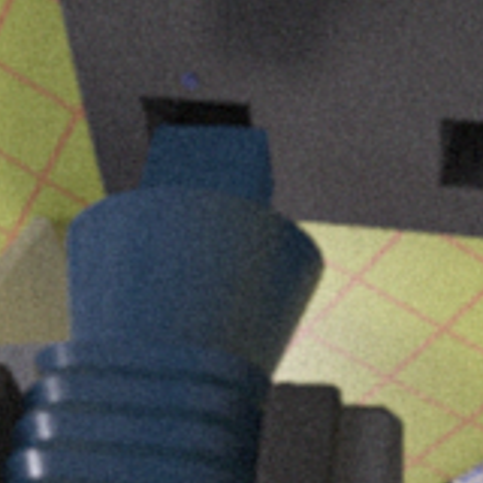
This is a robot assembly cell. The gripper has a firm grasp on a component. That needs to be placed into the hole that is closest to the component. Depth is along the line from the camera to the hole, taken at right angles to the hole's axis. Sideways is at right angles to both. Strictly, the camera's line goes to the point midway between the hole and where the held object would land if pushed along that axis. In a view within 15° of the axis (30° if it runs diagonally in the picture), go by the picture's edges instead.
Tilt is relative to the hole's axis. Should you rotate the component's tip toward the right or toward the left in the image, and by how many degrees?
Toward the right, 8.6°
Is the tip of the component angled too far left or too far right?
Too far left
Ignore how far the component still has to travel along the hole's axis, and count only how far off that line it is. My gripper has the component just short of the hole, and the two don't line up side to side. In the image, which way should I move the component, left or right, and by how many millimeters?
Left, 2.9 mm
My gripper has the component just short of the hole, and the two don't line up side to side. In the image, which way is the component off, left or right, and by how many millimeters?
Right, 2.9 mm
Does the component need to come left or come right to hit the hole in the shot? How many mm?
Left, 2.9 mm
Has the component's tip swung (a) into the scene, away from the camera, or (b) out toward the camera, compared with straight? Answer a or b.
b
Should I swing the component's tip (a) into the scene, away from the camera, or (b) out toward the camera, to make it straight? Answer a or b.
a
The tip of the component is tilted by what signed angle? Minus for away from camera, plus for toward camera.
+2.5°
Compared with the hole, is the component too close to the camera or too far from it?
Too close
